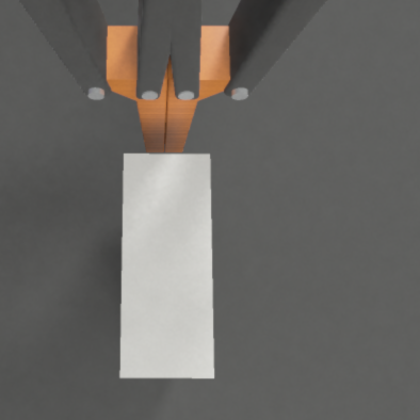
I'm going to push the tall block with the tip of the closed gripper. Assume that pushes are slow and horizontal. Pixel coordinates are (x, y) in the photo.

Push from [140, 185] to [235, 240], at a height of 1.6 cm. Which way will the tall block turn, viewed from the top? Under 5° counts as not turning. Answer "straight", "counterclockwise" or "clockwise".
clockwise
